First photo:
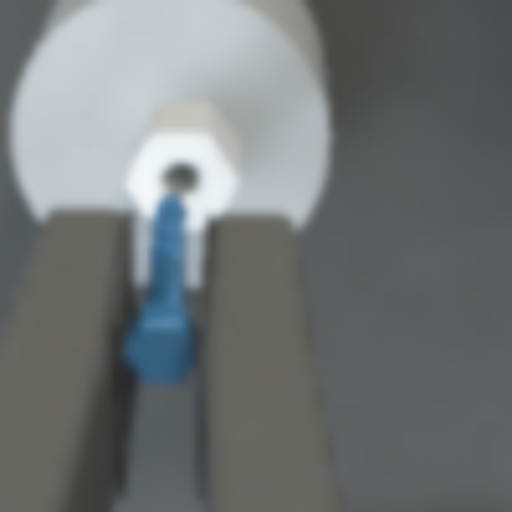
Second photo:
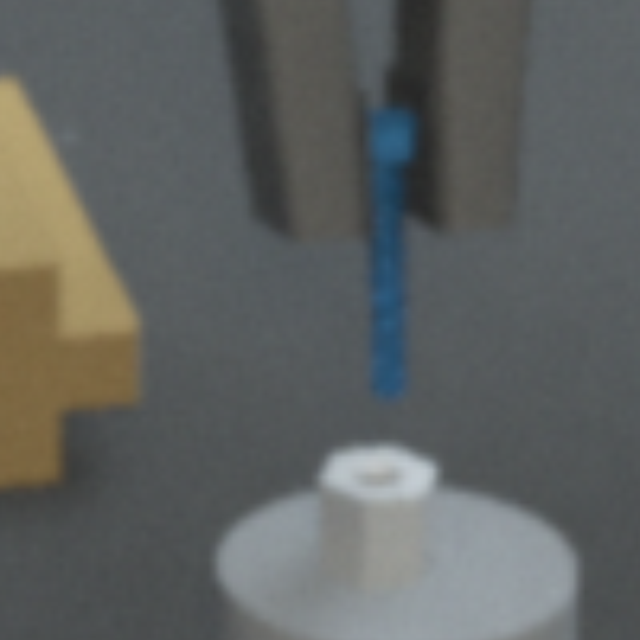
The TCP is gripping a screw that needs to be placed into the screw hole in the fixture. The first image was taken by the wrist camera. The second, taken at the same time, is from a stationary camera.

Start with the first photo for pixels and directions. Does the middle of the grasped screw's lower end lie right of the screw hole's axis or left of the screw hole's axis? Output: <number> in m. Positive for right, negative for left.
-0.0008
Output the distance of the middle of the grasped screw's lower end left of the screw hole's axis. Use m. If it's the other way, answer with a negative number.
0.0008
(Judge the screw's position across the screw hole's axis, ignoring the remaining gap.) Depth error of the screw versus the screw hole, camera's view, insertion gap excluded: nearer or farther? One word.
nearer
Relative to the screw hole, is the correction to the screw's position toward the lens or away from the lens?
Away from the lens
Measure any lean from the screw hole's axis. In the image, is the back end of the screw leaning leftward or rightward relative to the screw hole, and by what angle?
Rightward, 2°
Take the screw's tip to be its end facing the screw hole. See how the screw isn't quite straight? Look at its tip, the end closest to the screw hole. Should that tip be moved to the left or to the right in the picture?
Right
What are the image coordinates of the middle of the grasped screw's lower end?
(170, 209)
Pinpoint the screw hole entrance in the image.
(182, 182)
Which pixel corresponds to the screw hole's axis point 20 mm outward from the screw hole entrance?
(171, 260)
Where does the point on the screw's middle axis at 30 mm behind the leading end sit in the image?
(163, 347)
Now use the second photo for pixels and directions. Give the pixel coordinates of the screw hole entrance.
(378, 474)
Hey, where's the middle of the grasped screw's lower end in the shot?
(389, 392)
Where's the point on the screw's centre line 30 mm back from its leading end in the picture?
(384, 132)
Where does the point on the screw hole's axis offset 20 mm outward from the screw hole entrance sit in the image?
(382, 303)
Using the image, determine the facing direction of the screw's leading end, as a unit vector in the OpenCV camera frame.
[0.05, 0.92, 0.39]
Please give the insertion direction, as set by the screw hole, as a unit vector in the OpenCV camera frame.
[0.00, 0.92, 0.38]
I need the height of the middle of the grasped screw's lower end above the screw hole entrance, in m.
0.0102 m
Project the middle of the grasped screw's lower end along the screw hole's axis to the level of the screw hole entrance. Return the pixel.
(387, 478)
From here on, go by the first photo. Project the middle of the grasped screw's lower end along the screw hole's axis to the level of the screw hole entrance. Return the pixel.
(176, 171)
